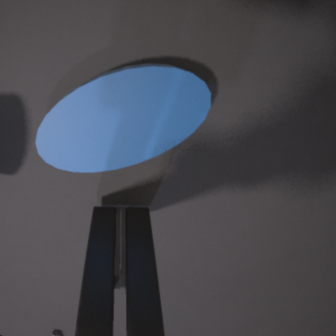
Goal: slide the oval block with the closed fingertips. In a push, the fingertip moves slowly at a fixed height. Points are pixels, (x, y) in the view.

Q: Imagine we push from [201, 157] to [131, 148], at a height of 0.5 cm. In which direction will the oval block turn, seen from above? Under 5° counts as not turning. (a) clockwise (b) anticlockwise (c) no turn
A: a
